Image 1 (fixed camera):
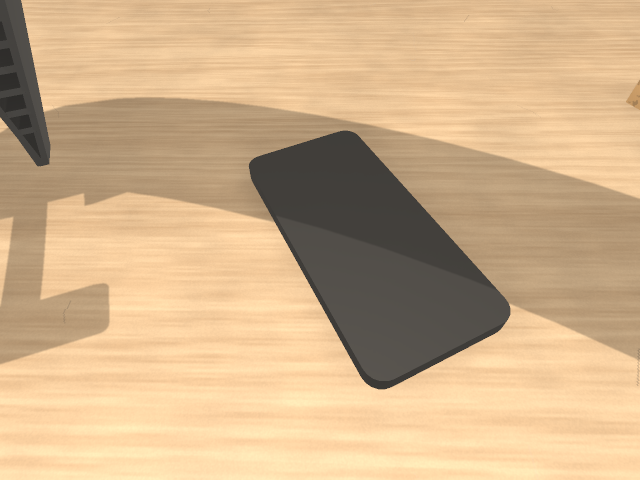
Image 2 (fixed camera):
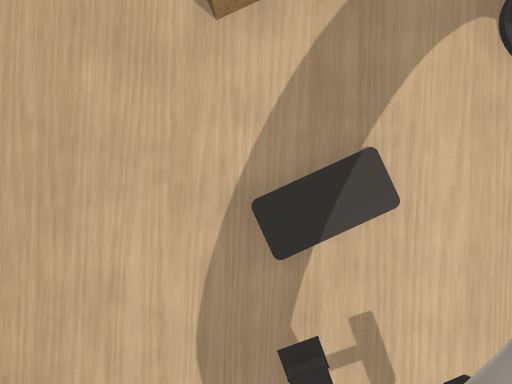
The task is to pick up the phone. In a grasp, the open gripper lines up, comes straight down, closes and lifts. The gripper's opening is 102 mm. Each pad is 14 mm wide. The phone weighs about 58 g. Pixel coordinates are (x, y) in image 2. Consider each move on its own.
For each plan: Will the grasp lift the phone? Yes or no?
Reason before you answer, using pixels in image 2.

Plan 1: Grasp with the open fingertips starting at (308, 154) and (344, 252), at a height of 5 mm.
Way in: clear.
The fingers overlap it by 3 mm from their tips.
Width at the pads: 66 mm
Once gripped, the pads press on it about 5° from head-on.
Weight: about 58 g
Center of mass: (325, 203), 1 mm horizontally from the middle of where it's gripped
The pads can hold that.
Answer: Yes

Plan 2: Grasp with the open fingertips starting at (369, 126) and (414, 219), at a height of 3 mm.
Way in: clear.
The fingers overlap it by 5 mm from their tips.
They meet a corner or a slope.
That's too steep for friction to hold.
Answer: No
